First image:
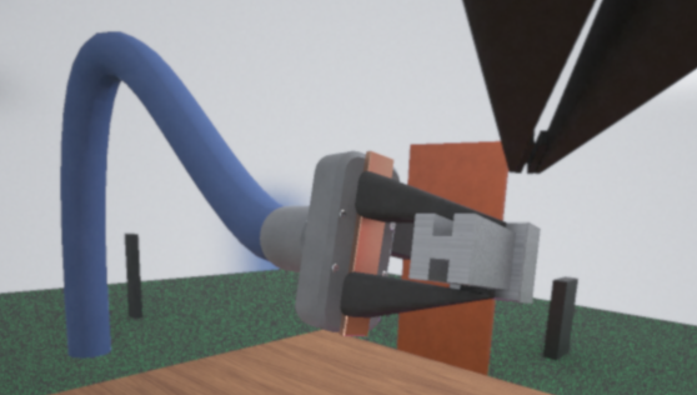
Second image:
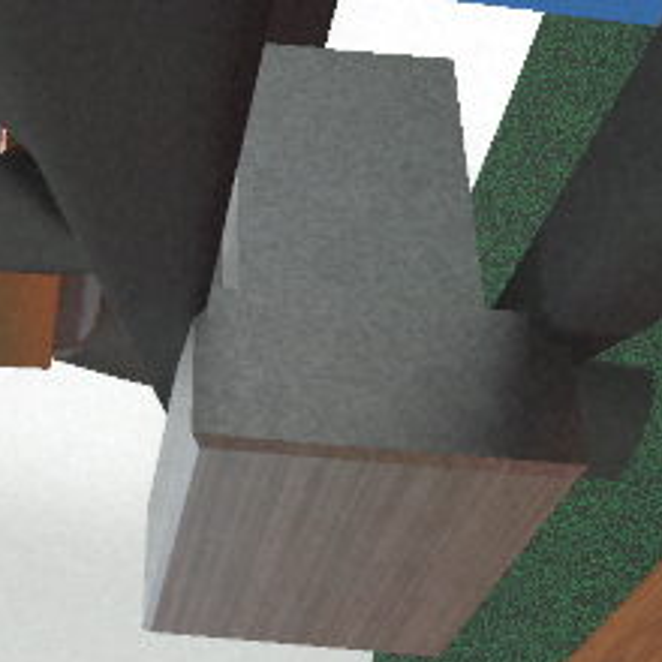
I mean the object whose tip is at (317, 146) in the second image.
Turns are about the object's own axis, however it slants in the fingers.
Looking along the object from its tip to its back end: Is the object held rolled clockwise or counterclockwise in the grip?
counterclockwise

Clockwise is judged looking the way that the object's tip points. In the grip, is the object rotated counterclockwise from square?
no
